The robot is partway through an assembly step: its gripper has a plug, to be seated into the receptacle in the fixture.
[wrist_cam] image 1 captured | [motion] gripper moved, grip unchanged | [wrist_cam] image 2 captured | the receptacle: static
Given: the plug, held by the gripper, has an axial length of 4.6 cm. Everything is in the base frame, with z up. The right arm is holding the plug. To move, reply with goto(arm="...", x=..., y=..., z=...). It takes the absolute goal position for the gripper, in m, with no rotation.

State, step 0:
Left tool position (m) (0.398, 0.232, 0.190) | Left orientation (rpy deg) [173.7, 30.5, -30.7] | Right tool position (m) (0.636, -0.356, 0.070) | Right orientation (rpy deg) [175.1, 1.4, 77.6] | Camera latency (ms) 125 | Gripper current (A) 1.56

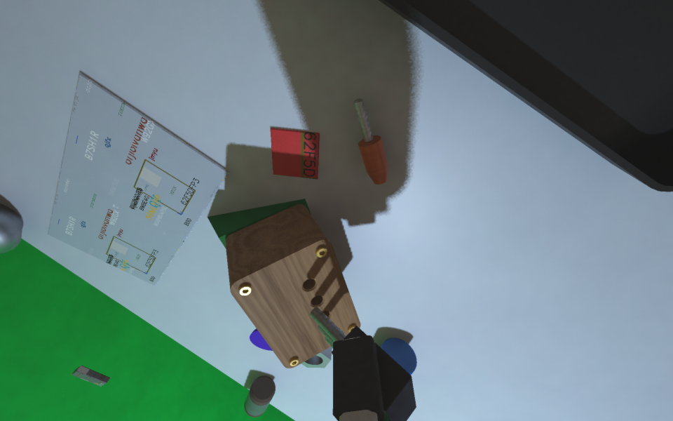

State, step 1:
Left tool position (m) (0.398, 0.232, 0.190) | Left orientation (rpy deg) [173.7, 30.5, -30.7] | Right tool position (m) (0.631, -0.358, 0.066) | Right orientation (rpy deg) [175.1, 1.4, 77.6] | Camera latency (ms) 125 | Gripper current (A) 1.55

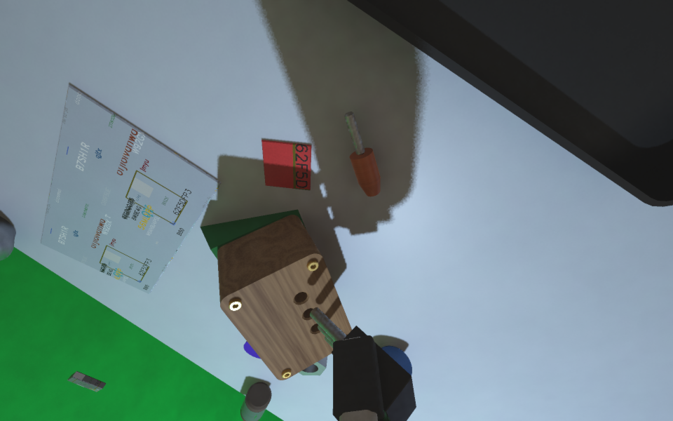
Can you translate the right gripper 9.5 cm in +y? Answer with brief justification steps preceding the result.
Now at (0.631, -0.358, 0.066)
Move by (0.000, 0.095, 0.000)
x: 0.631 + 0.000 = 0.631
y: -0.358 + 0.095 = -0.263
z: 0.066 + 0.000 = 0.066
So: goto(arm="right", x=0.631, y=-0.263, z=0.066)
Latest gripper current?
1.55 A
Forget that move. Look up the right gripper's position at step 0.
(0.636, -0.356, 0.070)
